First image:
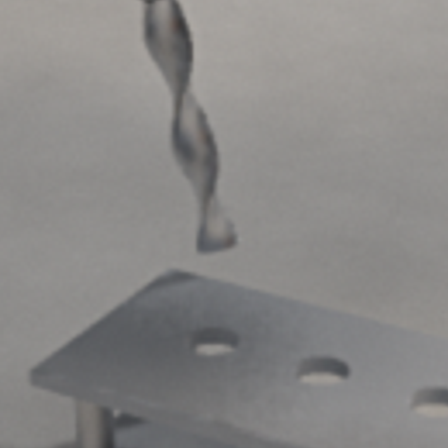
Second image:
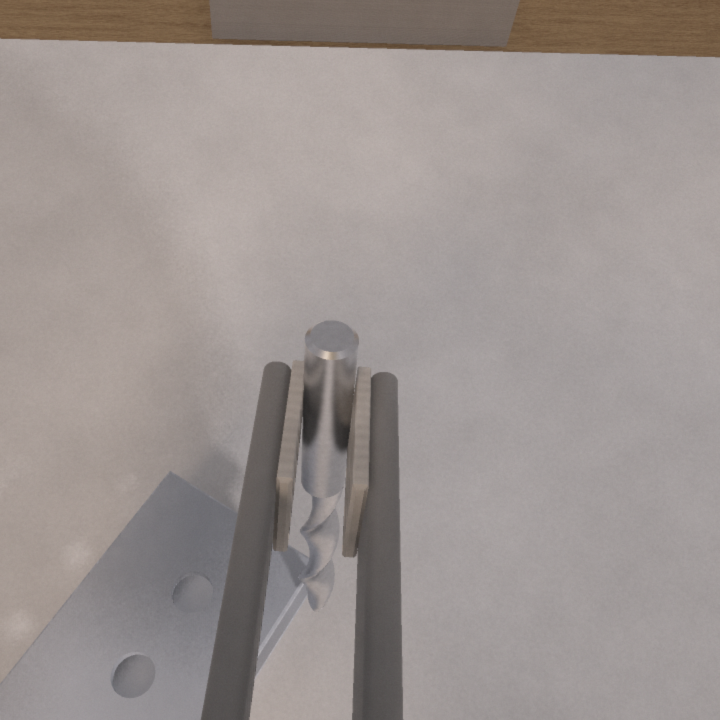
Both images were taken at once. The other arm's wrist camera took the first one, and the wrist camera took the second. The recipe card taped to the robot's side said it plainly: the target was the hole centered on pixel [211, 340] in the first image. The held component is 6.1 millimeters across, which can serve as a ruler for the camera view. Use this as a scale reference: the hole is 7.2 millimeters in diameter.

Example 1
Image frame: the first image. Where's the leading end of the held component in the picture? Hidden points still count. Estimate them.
(218, 247)
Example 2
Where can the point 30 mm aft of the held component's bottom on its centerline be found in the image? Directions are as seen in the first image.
(167, 37)
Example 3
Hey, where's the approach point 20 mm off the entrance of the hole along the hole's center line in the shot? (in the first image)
(207, 194)
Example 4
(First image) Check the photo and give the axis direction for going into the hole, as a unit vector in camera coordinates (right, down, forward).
[-0.01, 0.82, 0.57]
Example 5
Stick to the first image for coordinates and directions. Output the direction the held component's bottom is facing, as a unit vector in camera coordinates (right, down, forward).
[0.18, 0.79, 0.58]
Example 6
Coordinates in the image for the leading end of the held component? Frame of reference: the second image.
(315, 595)
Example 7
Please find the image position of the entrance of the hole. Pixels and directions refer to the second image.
(192, 591)
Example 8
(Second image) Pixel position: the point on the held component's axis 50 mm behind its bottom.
(326, 418)
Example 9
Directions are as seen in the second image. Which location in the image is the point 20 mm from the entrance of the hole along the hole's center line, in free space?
(180, 558)
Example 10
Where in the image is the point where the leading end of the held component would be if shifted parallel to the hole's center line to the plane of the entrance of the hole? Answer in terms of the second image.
(314, 599)
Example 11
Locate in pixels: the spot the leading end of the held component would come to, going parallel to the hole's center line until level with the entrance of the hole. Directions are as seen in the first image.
(218, 265)
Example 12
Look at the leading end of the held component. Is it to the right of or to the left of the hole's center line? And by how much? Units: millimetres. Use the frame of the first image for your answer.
right, 1 mm
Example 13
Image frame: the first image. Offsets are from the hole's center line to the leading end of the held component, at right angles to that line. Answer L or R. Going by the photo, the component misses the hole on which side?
R
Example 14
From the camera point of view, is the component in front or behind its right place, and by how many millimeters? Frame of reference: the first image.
Behind, 21 mm
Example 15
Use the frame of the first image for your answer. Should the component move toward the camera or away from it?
toward
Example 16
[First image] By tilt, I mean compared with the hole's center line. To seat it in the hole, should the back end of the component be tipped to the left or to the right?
right
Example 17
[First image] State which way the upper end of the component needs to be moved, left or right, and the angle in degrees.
Right, 11 degrees
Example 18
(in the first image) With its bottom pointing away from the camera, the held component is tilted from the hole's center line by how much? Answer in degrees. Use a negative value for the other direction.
1
